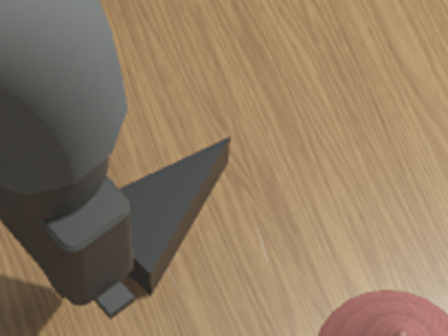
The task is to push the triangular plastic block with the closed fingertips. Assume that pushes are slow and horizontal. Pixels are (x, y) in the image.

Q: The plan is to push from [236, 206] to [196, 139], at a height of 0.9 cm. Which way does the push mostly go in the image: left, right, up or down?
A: up

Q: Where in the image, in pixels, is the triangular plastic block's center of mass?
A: [154, 217]

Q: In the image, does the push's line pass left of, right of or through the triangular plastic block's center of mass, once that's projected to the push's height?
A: Right of it

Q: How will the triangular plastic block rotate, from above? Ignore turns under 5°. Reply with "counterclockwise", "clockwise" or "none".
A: counterclockwise
